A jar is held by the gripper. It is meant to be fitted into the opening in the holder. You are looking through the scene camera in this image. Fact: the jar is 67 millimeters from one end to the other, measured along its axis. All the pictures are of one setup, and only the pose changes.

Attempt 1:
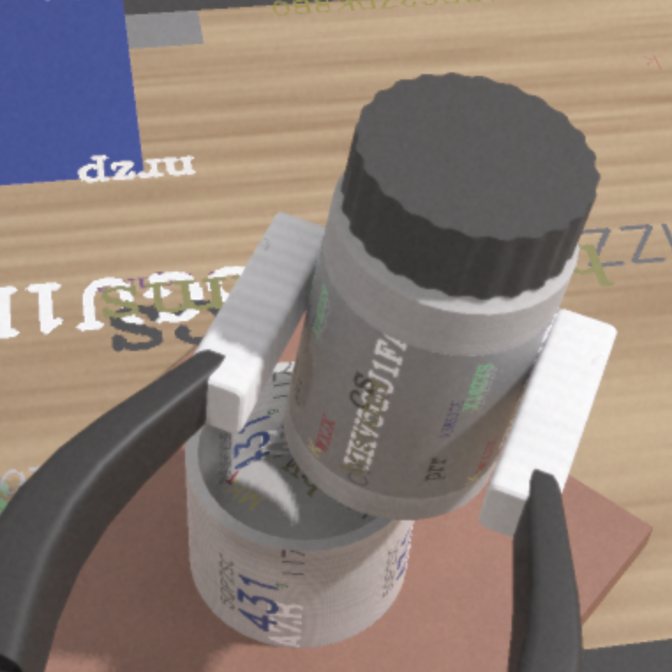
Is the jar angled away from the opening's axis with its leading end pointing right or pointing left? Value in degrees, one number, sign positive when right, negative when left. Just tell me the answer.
-6.9
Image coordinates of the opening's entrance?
[303, 451]
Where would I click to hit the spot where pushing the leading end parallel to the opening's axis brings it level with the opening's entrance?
[382, 491]

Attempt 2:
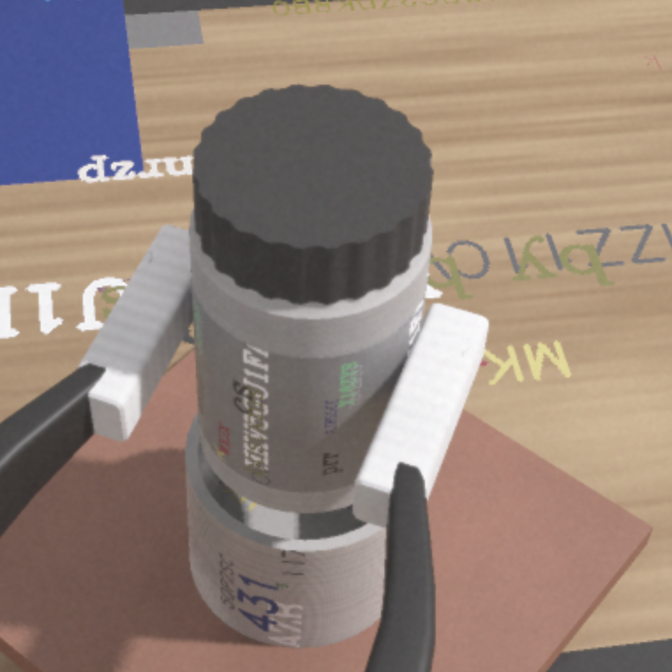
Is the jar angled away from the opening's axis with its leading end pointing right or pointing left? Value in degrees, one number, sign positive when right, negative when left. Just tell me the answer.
0.6
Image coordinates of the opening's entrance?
[303, 451]
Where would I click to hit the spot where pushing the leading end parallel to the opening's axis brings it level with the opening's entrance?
[302, 461]

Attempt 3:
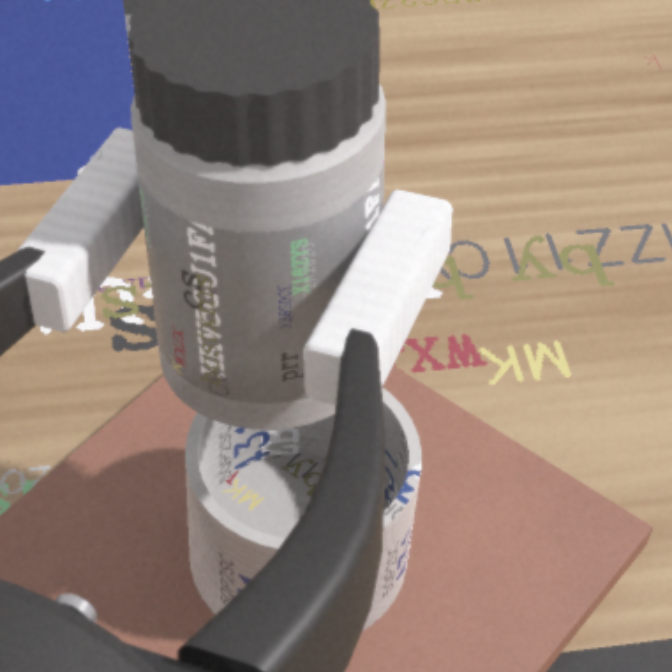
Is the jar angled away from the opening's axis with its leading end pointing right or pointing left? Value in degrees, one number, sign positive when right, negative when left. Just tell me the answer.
3.1
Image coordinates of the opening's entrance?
[303, 451]
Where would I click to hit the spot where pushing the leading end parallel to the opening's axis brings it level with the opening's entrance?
[268, 456]

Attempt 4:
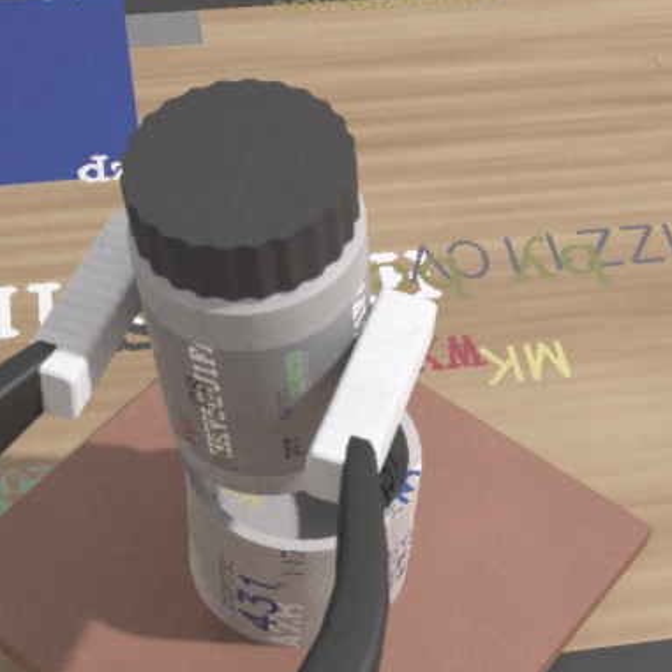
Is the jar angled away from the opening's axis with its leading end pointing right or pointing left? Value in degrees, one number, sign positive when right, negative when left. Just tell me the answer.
5.5
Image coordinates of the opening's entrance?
[303, 451]
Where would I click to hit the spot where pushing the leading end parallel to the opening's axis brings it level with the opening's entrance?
[272, 437]

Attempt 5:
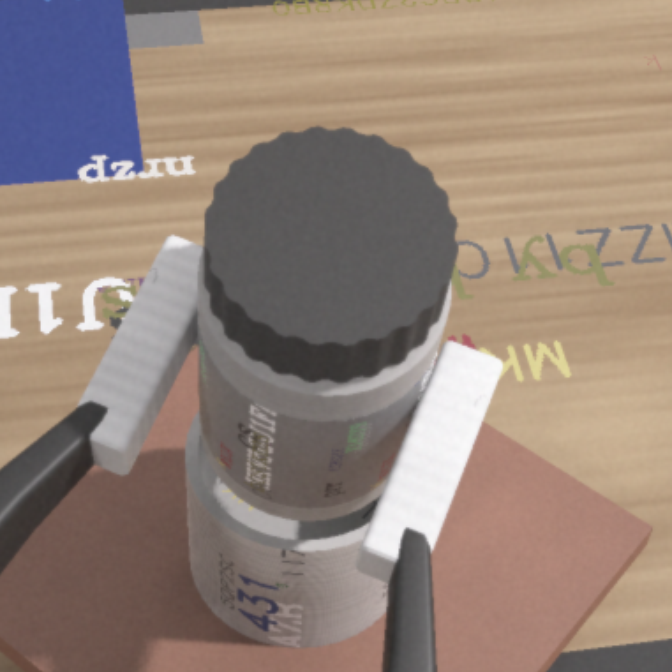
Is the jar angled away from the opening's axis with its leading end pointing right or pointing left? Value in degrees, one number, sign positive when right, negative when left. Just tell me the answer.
-1.9
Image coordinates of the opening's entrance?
[303, 451]
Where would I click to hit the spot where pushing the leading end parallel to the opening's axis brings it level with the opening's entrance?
[303, 467]

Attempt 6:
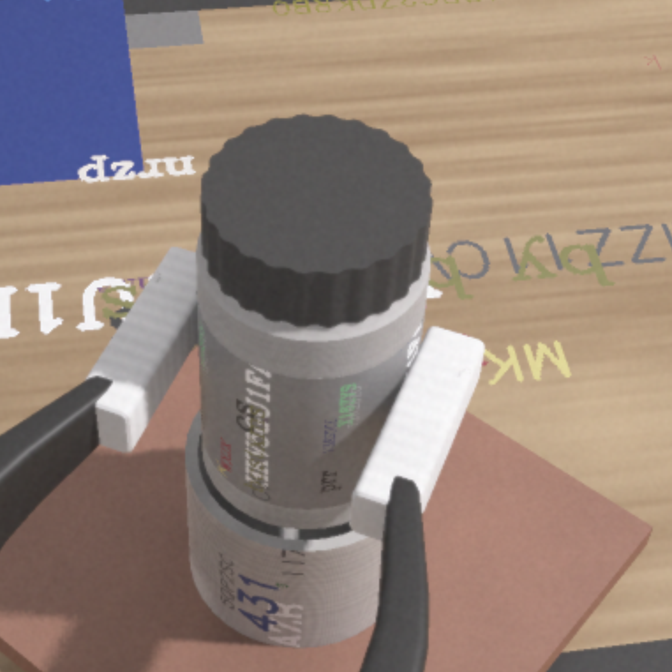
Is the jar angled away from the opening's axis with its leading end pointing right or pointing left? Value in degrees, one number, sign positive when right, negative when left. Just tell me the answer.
0.0
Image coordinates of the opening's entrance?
[303, 451]
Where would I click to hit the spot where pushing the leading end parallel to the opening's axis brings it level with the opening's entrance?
[303, 451]

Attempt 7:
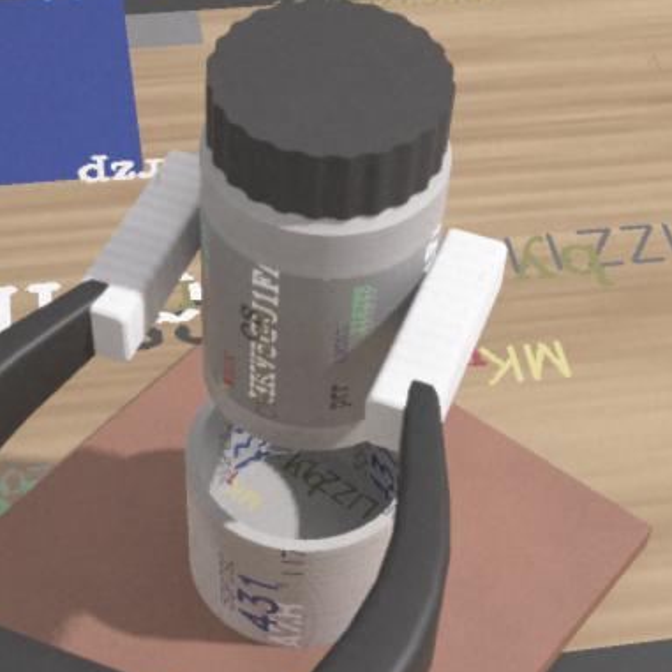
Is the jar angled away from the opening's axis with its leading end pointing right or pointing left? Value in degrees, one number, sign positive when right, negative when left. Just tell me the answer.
-0.6
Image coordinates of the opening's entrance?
[303, 451]
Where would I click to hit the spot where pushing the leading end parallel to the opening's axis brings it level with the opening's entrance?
[306, 450]

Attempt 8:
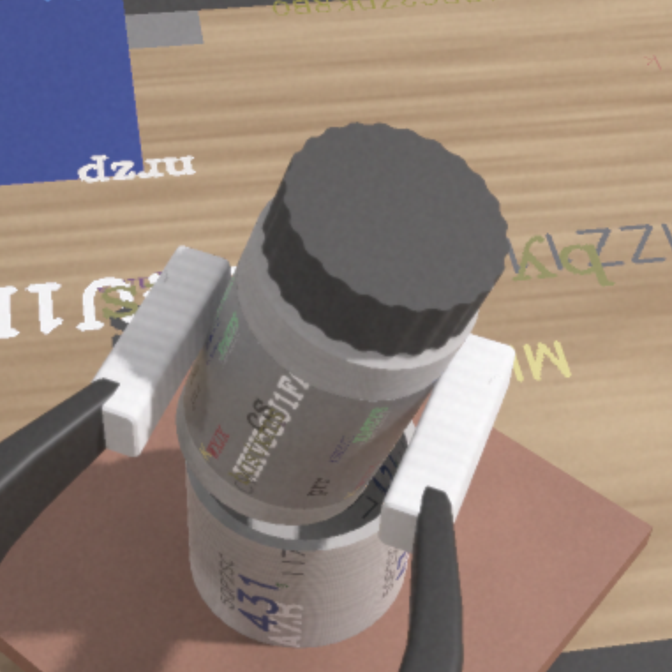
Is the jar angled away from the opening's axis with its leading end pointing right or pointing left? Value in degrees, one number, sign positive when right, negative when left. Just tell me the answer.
-15.6
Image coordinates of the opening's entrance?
[303, 451]
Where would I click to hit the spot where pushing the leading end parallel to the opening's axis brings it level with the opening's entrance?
[273, 457]
